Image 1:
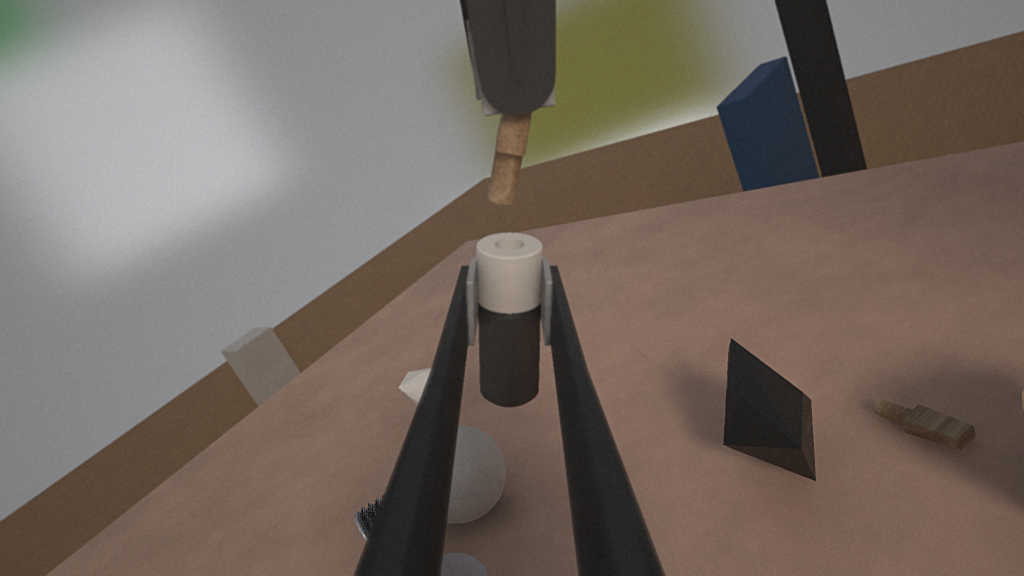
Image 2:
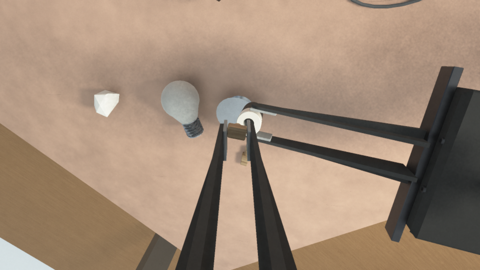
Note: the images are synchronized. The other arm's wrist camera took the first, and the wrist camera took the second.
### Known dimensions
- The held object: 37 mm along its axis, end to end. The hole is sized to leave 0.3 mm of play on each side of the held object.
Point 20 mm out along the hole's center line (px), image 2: [246, 130]
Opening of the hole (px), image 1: [509, 244]
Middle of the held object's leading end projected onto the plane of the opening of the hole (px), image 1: [500, 235]
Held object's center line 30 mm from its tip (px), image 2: [237, 132]

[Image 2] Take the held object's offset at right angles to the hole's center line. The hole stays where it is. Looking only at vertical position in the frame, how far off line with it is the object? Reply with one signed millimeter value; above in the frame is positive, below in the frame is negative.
-1.1 mm

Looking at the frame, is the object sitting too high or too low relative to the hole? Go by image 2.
Too low
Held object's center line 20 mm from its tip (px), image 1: [513, 128]
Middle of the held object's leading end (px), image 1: [500, 199]
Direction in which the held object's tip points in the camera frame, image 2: [-0.01, -0.09, 1.00]

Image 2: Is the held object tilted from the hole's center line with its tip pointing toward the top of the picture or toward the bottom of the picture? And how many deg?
Down, 9 degrees
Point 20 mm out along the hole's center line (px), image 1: [509, 172]
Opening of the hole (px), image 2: [248, 123]
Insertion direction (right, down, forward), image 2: [0.11, -0.24, 0.96]
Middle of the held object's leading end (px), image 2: [237, 128]

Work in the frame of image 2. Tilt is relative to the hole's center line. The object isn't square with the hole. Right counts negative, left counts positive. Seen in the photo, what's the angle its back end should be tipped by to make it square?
7°

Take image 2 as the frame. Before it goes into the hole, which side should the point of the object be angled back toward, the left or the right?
It should be angled back toward the right.
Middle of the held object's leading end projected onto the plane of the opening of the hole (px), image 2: [238, 125]

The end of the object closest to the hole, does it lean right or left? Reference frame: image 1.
It leans left.
